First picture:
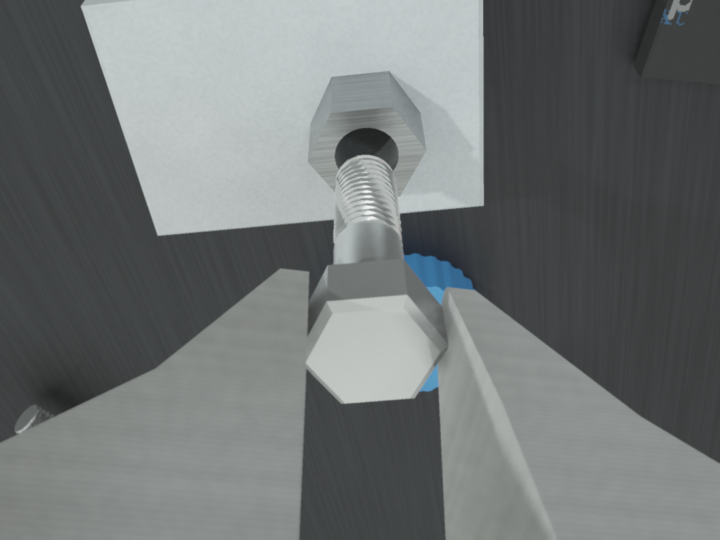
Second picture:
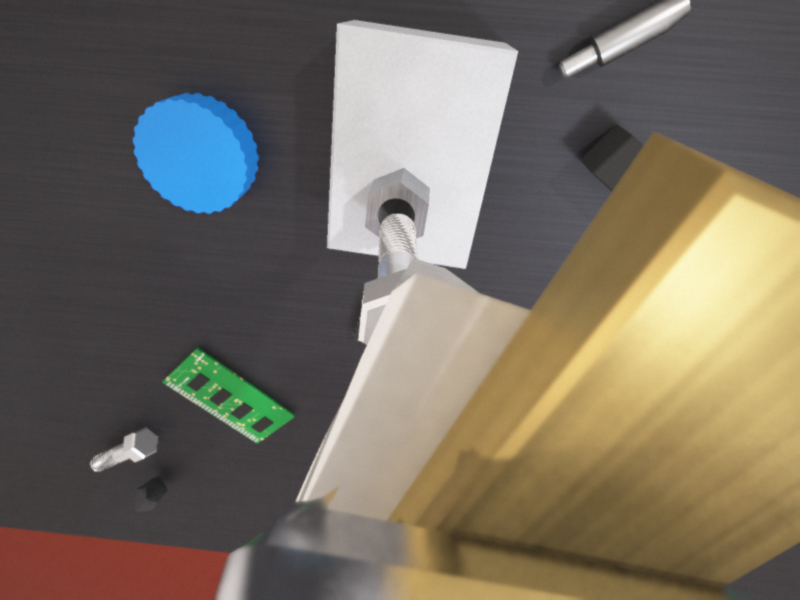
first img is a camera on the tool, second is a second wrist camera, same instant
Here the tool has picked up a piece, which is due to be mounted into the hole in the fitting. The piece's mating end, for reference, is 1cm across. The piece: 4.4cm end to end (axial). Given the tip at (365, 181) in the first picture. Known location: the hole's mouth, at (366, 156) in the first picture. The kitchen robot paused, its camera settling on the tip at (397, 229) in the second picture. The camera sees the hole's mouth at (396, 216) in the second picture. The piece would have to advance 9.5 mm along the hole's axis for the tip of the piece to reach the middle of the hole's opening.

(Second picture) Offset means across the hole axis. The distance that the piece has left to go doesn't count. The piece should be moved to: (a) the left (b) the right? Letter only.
a

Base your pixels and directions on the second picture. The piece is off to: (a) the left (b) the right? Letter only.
b

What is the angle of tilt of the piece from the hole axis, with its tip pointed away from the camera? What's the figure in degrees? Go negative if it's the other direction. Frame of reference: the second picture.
0

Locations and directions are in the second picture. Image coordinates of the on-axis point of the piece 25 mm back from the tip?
(398, 277)

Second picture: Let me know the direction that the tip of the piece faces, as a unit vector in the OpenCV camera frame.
[-0.01, -0.56, 0.83]

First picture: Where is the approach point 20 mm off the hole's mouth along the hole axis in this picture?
(369, 223)

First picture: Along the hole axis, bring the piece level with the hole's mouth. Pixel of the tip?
(364, 150)

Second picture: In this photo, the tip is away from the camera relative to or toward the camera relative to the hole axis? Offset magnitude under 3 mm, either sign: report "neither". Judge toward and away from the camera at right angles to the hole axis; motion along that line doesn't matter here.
neither

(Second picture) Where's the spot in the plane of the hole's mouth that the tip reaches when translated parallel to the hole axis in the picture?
(400, 215)

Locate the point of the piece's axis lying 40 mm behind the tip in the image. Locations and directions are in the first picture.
(371, 334)

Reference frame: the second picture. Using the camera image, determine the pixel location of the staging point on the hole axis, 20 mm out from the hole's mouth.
(389, 247)

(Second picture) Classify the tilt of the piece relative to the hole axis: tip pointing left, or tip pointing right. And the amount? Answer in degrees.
Left, 5 degrees

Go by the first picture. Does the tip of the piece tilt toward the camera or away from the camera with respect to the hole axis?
Away
